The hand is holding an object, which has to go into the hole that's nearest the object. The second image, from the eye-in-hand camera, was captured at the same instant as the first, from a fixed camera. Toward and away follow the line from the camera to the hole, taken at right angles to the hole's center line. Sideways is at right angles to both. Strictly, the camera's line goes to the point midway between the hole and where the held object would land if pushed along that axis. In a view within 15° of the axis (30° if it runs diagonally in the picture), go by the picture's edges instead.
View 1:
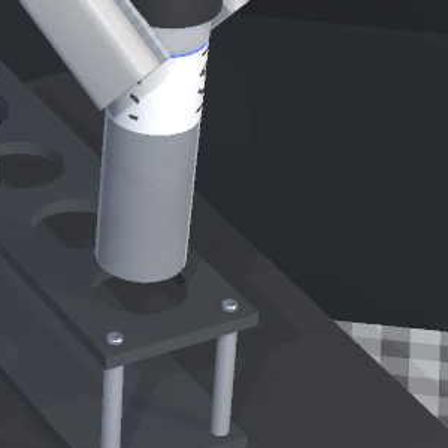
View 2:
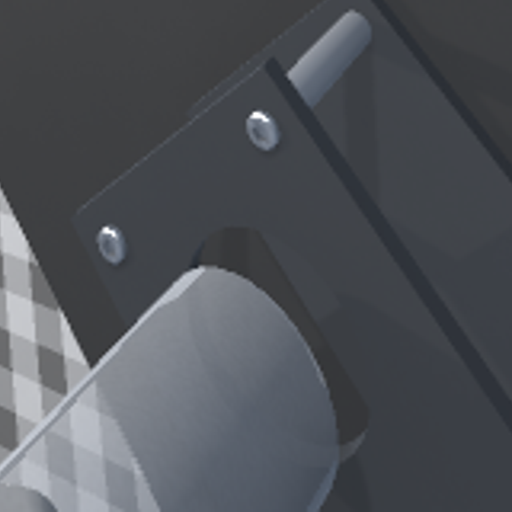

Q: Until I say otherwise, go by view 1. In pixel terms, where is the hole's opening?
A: (140, 286)
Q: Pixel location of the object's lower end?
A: (140, 258)
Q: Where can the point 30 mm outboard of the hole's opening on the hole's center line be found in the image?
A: (145, 187)
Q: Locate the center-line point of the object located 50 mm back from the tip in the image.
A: (155, 89)
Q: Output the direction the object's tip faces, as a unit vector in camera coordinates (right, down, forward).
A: [-0.09, 0.78, 0.62]
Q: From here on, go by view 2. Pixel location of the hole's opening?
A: (272, 341)
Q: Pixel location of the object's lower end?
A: (247, 380)
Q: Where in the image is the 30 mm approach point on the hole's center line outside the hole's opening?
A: (168, 500)
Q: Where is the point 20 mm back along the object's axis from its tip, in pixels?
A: (169, 484)
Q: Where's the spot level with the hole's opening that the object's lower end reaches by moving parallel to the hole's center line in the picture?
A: (274, 339)
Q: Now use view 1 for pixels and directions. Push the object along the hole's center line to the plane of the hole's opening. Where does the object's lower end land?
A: (138, 287)
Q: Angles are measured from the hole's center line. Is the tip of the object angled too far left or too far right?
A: Too far left
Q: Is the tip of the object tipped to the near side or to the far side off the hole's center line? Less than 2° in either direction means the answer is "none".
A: none
